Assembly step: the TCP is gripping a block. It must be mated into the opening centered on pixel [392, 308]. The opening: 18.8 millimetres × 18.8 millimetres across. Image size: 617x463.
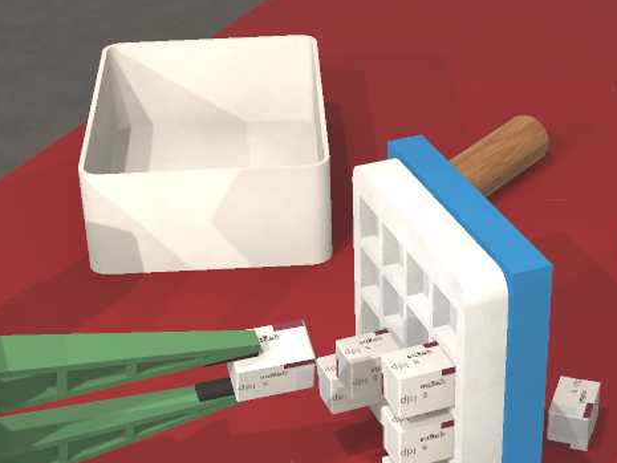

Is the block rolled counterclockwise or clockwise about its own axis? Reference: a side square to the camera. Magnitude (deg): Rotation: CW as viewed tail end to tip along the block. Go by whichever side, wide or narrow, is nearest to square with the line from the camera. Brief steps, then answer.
Across its tip, its midline runs from [303, 335] to [314, 371]
Square to the camera, that would run from [304, 330] to [313, 375]
So it's rolled about 35° counterclockwise
=> counterclockwise, 35°

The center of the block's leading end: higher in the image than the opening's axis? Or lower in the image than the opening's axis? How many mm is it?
lower, 8.5 mm

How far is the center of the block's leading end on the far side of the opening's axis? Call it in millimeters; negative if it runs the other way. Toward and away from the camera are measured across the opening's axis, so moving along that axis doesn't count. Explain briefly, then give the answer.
Tip at [308, 353], opening at [392, 308]
Gap along the axis ≈ 46.8 mm
Pushed straight in, it lands at [438, 322]
Its miss has a component of 40.5 px toward the camera
Scale that way ≈ 0.96 px/mm
Offset = 40.5 / 0.96 = 42.2 mm
=> -42.2

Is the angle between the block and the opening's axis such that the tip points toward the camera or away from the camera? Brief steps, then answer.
If it were straight, the block would be seen about 75° from end-on
It's seen about 80° from end-on
Its tail end leans 80 - 75 = 5° away from the camera, so its tip points toward the camera
=> toward

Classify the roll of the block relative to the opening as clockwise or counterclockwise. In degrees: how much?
clockwise, 20°

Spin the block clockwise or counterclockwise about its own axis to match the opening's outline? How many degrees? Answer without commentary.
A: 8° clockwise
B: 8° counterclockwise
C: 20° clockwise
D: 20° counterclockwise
D
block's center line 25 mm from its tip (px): [235, 367]
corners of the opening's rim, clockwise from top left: [382, 274], [403, 299], [403, 342], [383, 316]
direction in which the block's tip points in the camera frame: [0.97, -0.17, 0.20]
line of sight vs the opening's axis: 71°
